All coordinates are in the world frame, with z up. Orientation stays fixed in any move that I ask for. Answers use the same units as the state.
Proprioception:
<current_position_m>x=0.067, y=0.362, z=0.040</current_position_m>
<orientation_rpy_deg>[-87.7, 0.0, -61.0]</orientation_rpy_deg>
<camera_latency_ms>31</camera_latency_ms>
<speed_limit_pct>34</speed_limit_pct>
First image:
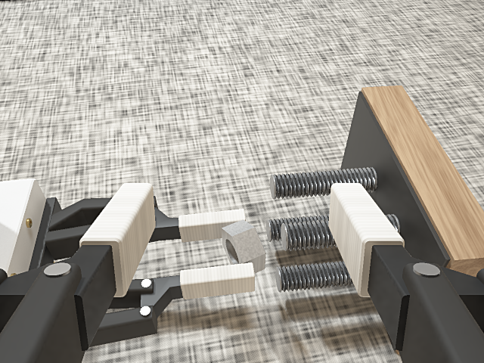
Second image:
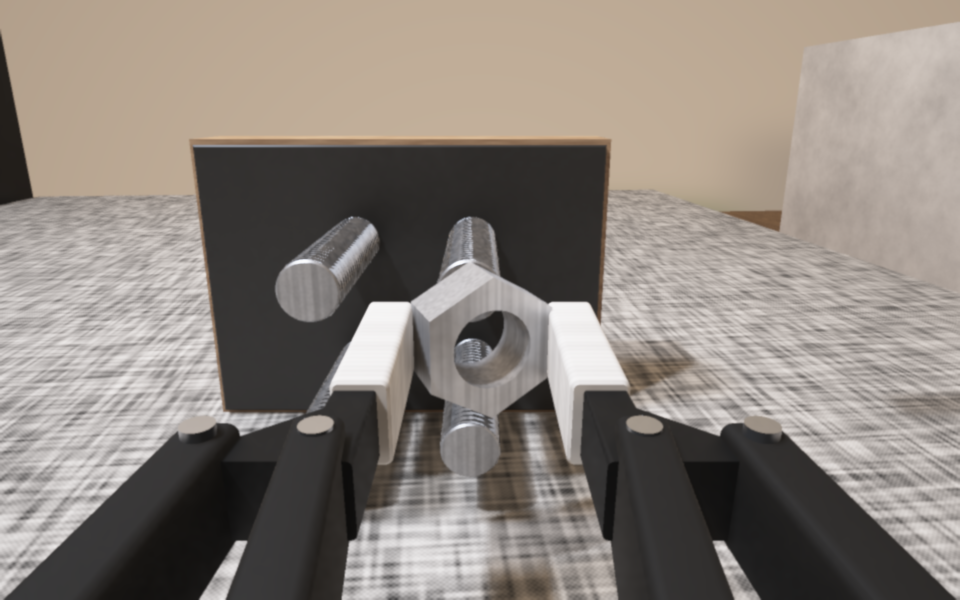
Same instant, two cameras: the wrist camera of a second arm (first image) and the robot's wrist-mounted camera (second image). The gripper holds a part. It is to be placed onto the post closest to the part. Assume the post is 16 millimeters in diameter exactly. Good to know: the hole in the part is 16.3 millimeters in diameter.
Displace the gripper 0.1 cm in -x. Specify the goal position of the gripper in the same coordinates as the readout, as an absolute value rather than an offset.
x=0.066, y=0.362, z=0.040
